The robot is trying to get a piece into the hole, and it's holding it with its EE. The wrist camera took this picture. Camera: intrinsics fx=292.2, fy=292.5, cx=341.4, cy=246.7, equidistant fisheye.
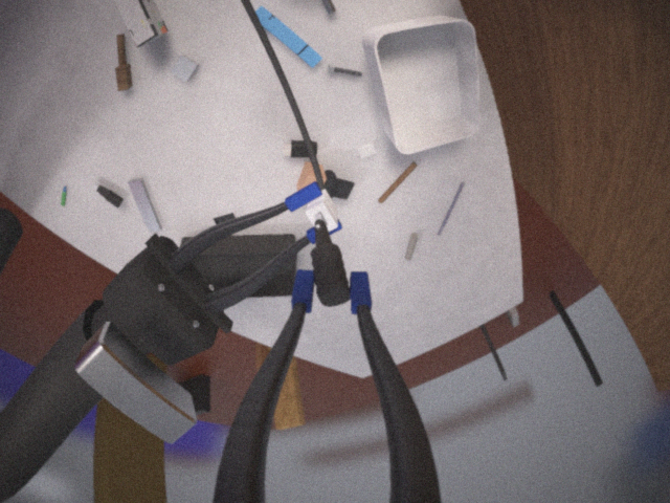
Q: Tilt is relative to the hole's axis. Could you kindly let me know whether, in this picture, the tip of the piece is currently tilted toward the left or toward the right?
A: The tip is tilted toward the left.

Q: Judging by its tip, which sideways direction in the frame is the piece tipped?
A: Left

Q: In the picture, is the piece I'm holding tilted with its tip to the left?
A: Yes

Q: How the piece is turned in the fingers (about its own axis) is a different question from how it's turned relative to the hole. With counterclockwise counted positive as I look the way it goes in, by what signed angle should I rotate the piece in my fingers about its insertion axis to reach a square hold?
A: -16.5°

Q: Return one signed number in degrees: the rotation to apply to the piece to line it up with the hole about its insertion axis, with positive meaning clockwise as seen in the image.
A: -12.4

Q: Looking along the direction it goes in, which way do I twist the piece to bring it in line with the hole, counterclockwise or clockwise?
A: Twist it 12.4° counterclockwise.

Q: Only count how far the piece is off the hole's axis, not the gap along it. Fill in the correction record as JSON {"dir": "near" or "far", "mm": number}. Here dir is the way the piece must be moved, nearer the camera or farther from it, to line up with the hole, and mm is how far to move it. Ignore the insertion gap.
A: {"dir": "far", "mm": 2}

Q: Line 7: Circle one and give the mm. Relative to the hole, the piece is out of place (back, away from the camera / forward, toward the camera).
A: Forward, toward the camera, 2 mm

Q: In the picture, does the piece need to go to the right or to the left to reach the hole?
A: It needs to go to the right.

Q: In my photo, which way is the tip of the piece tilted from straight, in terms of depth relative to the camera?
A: Toward the camera

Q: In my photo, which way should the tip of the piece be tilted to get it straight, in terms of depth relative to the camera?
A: Away from the camera
